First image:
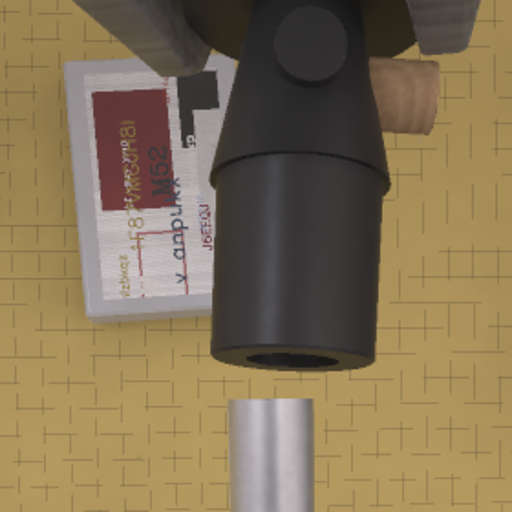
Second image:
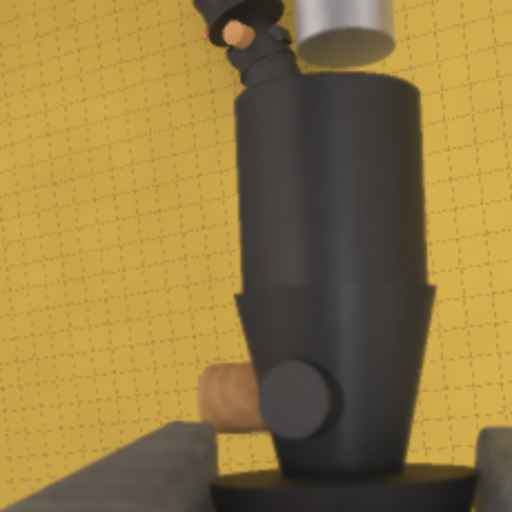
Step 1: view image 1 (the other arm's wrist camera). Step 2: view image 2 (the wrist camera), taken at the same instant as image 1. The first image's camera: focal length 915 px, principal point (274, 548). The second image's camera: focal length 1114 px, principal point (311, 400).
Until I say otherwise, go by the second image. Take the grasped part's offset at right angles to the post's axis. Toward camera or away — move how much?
1.3 mm toward the camera.
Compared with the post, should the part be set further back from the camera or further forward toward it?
Further forward
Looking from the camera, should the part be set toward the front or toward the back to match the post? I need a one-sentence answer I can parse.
It should be set toward the front.
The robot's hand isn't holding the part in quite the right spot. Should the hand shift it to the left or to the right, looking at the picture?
It should shift it to the right.
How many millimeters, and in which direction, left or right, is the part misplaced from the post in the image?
2.0 mm, left
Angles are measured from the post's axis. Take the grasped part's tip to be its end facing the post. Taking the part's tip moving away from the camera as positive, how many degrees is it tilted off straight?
-6.8°
